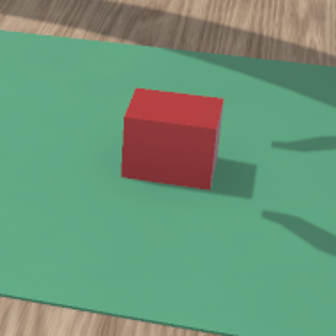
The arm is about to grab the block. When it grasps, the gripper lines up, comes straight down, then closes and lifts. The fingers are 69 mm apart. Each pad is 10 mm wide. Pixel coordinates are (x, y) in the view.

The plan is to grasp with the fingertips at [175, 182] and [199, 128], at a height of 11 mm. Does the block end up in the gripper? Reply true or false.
true
